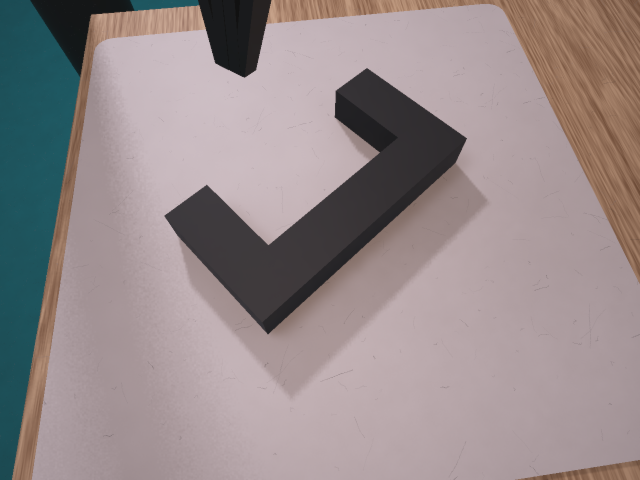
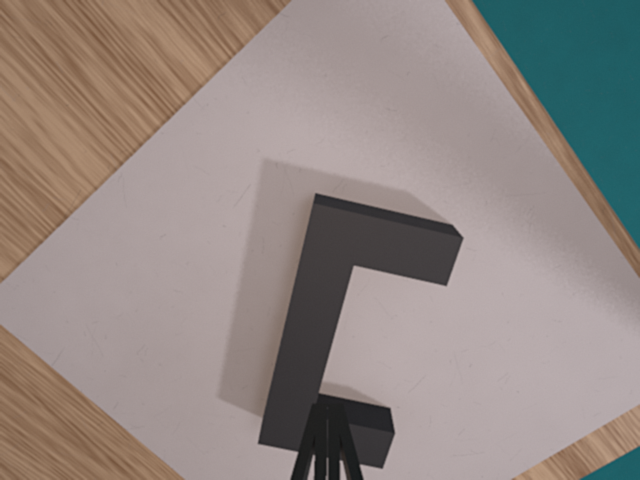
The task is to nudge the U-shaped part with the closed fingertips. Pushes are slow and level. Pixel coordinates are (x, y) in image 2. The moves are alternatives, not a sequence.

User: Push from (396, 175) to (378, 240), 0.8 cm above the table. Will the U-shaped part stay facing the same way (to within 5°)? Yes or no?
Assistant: Yes

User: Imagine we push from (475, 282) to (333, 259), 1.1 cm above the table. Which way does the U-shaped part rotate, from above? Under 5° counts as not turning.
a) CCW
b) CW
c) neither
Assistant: a

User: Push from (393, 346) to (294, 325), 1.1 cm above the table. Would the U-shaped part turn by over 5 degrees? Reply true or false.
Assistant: false

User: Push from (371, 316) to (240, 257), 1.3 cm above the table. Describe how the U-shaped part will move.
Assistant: It slides, and turns counterclockwise by about 35° (seen from above).

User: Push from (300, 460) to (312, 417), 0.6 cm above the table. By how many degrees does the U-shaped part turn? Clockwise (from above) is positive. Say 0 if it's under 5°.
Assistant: 0
